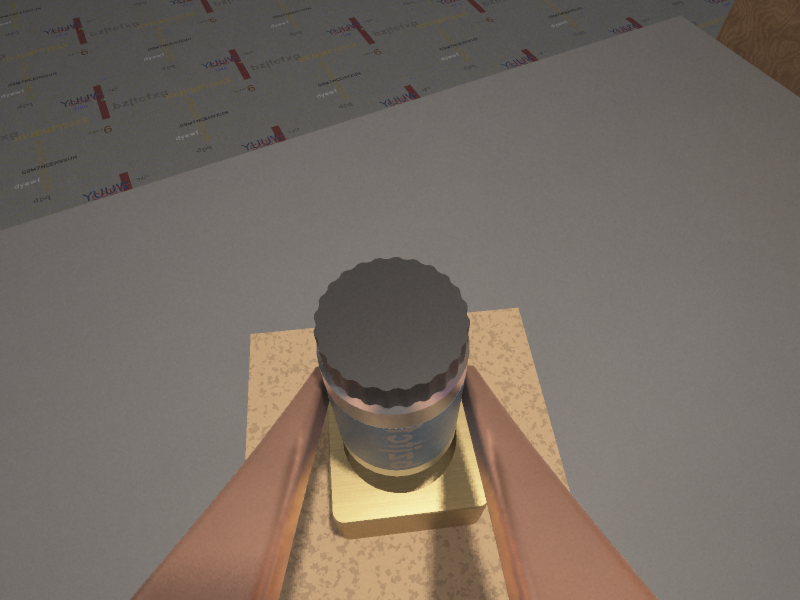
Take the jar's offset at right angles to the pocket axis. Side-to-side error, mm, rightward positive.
-1 mm
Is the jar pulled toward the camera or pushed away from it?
pushed
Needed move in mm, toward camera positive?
1 mm
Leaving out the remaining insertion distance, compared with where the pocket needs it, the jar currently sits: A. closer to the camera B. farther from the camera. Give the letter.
B
